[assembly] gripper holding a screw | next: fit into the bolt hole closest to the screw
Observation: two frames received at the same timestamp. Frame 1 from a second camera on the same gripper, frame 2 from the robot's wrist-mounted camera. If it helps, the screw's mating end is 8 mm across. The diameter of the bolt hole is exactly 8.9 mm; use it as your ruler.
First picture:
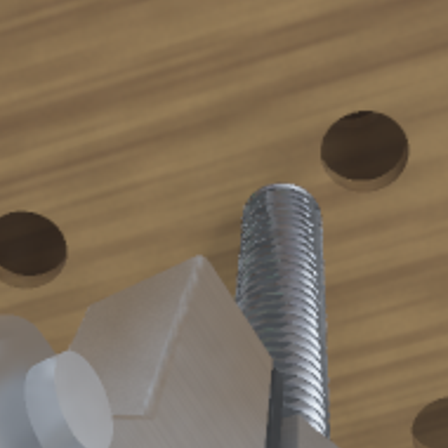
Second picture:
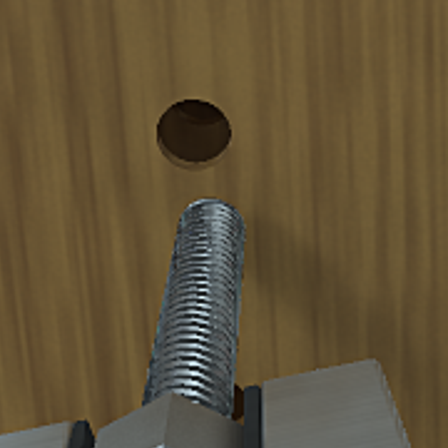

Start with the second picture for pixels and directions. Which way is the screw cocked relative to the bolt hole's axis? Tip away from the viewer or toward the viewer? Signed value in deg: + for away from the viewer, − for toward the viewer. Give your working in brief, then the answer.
Tip at (211, 227)
30 mm back along its center line: (191, 378)
If it were straight, that would be at (194, 364)
The difference has a component of 14.6 px away from the viewer
At about 9.76 px/mm, that's 14.6 / 9.76 = 1.5 mm
Its tail end leans asin(1.5 / 30) = 3° that way, so its tip points toward the viewer
=> -3
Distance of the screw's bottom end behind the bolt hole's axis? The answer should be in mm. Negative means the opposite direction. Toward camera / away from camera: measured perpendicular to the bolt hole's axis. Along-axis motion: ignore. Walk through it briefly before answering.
The second picture: tip at (211, 227), bolt hole at (193, 135)
The first picture: tip at (282, 217), bolt hole at (364, 151)
Let g be the gap along the axis, d the offset away from the second picture's camera, and s the offset to the right in the second picture
s ≈ 3.8 mm
In the second picture it looks 10.0 mm out along the axis: 0.34 g + 0.94 d - 0.04 s = 10.0
In the first picture it looks 4.5 mm out along the axis: 0.42 g - 0.13 d + 0.9 s = 4.5
Solving: g = 5.3 mm, d = 8.9 mm
=> 8.9
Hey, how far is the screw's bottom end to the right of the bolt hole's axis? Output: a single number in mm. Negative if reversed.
3.8
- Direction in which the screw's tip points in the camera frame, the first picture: [0.06, -0.31, 0.95]
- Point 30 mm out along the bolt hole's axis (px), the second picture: (172, 244)
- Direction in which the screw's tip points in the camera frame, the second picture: [0.12, -0.31, 0.94]
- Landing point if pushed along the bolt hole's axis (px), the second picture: (214, 208)
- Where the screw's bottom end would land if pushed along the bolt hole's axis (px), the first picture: (280, 193)
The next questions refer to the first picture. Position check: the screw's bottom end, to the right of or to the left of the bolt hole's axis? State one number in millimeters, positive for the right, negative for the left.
-9.1
